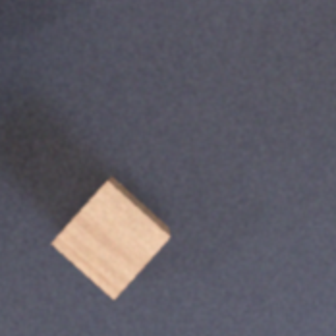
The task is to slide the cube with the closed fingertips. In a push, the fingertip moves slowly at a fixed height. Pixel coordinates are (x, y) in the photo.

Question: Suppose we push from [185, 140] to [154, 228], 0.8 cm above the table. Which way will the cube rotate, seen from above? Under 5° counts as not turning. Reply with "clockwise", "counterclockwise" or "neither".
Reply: clockwise
